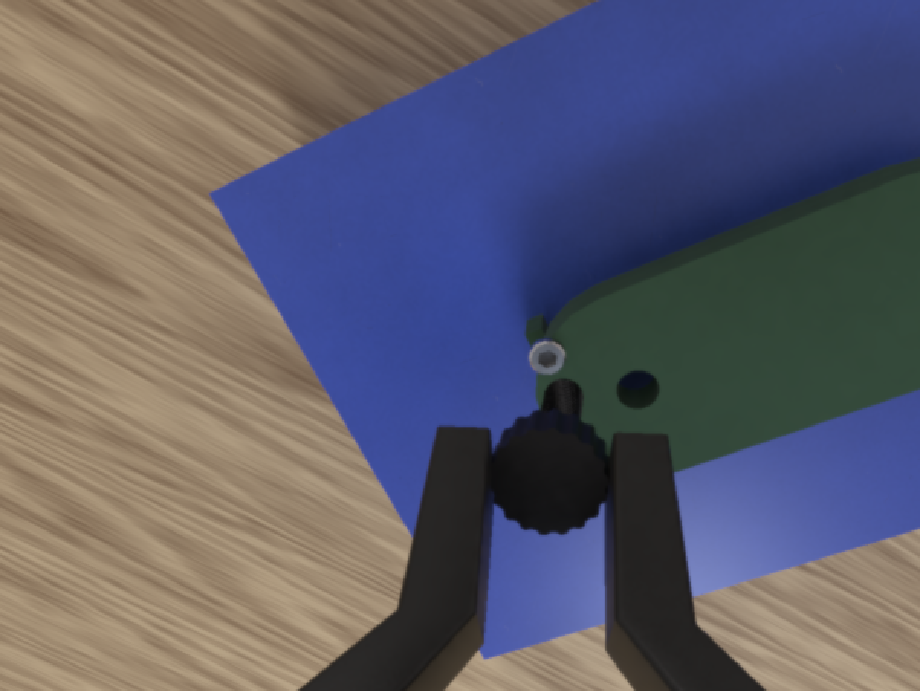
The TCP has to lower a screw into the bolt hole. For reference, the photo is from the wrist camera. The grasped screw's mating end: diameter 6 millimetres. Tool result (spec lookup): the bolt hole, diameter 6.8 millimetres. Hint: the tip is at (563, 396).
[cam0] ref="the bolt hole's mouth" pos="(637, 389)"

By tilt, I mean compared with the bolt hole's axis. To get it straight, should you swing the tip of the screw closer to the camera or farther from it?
closer

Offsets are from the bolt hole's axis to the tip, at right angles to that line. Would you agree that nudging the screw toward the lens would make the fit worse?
Yes

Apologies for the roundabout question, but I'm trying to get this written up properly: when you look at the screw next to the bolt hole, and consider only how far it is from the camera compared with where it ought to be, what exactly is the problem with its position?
It's too close to the camera

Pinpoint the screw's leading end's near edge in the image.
(561, 377)

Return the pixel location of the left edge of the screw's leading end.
(544, 397)

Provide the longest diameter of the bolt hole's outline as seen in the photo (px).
43

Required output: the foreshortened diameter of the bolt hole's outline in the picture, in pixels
38

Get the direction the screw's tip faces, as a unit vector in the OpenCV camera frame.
[0.14, -0.38, 0.91]

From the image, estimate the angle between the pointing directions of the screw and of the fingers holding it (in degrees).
37

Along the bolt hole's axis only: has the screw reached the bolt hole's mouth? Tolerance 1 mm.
No

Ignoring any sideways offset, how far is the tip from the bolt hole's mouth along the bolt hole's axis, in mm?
10.2 mm

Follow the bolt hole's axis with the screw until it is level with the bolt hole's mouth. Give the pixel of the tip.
(564, 368)
